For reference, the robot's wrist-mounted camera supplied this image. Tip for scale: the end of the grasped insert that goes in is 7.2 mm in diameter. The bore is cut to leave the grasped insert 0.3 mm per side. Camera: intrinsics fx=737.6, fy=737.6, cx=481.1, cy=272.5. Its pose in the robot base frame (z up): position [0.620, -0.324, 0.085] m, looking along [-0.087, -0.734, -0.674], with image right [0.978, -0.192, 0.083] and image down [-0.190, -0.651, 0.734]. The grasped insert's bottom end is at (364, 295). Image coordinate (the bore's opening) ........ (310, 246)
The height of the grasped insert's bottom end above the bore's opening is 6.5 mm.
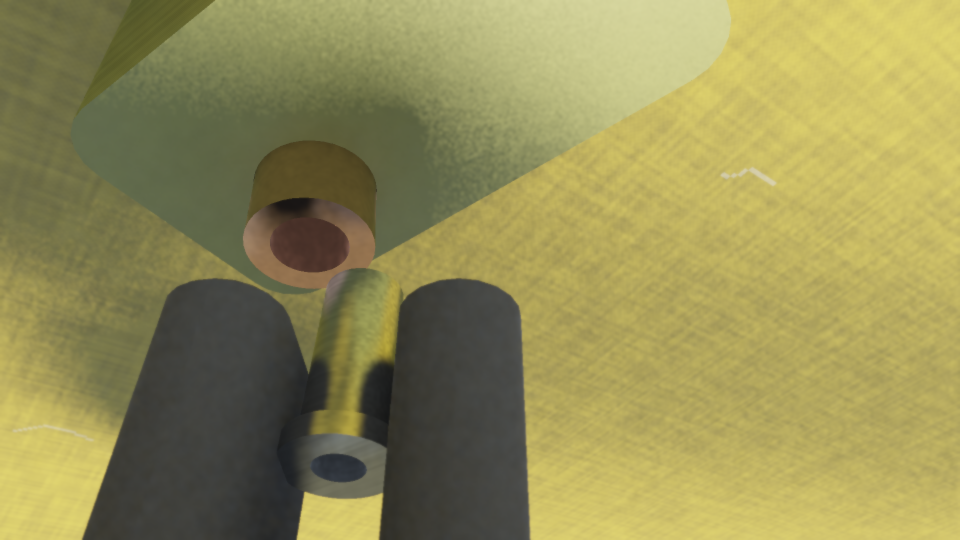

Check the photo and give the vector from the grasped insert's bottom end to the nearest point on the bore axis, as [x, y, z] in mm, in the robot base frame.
[-5.3, 1.4, 0.0]
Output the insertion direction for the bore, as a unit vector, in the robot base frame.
[0.00, 0.00, -1.00]
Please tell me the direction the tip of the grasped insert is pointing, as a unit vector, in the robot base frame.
[0.07, -0.05, -1.00]
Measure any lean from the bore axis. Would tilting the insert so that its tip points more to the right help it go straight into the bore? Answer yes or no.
no
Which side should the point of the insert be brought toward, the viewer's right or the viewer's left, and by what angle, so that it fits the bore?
The viewer's left, 5°
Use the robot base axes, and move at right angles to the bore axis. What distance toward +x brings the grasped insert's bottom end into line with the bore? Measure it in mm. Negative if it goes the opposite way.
-5.3
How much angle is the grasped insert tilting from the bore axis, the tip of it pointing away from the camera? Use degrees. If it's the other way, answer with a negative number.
1
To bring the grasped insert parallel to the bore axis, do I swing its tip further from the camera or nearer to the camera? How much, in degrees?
1° nearer
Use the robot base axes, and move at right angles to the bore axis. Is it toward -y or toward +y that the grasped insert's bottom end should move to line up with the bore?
+y
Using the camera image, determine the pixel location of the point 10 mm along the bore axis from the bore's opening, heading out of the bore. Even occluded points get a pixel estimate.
(301, 325)
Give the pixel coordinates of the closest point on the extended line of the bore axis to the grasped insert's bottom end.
(304, 296)
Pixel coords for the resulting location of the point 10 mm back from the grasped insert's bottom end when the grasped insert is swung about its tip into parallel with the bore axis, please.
(362, 385)
